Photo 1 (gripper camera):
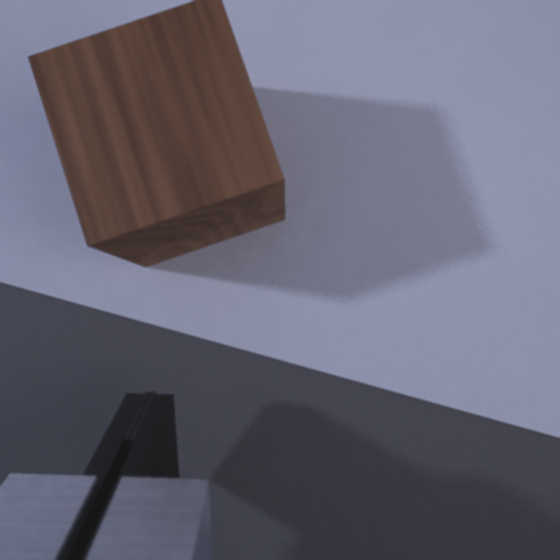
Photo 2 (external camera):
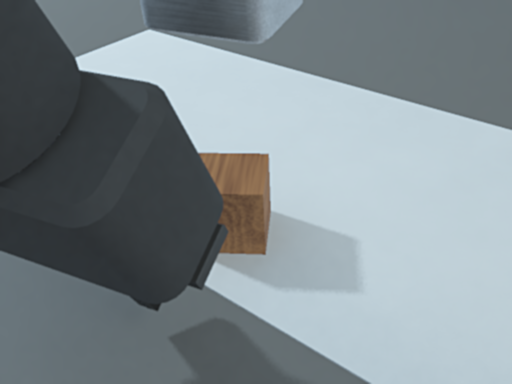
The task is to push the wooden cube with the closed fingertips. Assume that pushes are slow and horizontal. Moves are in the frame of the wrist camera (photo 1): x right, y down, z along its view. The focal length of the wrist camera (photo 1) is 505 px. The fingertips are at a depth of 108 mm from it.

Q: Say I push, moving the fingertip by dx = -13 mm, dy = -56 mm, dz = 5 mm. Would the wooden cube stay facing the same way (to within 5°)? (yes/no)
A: no
